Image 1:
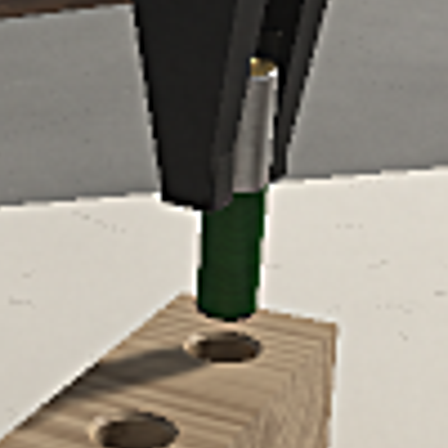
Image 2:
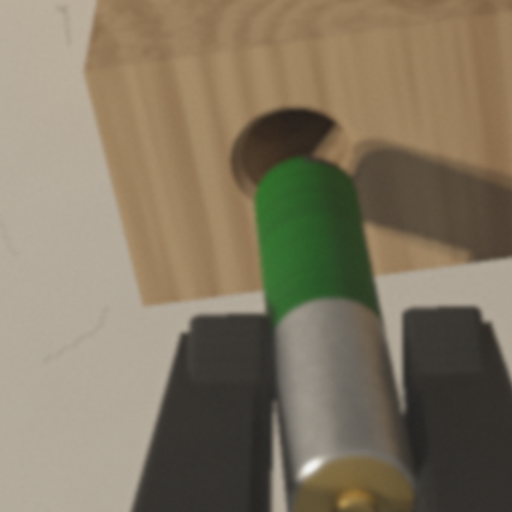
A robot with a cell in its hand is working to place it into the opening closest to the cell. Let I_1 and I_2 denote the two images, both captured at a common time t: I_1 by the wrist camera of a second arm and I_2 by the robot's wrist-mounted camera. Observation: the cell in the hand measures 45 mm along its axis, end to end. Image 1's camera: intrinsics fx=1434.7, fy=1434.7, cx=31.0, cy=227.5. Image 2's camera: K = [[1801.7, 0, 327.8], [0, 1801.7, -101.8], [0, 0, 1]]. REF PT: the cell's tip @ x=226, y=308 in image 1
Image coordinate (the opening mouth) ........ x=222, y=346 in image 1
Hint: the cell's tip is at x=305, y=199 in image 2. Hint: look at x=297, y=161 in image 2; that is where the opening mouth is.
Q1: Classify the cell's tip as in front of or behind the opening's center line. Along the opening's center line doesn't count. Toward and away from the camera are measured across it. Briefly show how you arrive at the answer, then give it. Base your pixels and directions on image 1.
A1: Image 1: tip at x=226, y=308, opening at x=222, y=346
Image 2: tip at x=305, y=199, opening at x=297, y=161
Let g be the gap along the axis, d the offset away from image 1's camera, and s the offset to the right in image 1
s ≈ 0.2 mm
In image 1 it looks 6.5 mm out along the axis: 0.91 g + 0.41 d = 6.5
In image 2 it looks 0.8 mm across the axis (right is positive): -0.87 d - 0.5 s = 0.8
Solving: g = 7.6 mm, d = -1.0 mm
Answer: in front
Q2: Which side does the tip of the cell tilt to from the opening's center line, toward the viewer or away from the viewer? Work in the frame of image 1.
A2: away
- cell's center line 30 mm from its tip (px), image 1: x=238, y=147
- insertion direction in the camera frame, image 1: [0.00, 0.94, 0.33]
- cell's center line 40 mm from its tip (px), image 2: x=348, y=471
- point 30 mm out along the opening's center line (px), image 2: x=298, y=357
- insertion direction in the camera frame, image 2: [-0.02, -0.46, 0.89]
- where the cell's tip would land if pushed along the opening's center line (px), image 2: x=305, y=155
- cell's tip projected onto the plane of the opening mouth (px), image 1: x=223, y=349
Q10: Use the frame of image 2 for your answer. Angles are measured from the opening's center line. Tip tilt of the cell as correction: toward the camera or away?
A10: As correction, the tip should be tilted 4° toward the camera.
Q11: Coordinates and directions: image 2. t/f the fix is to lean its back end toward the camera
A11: false
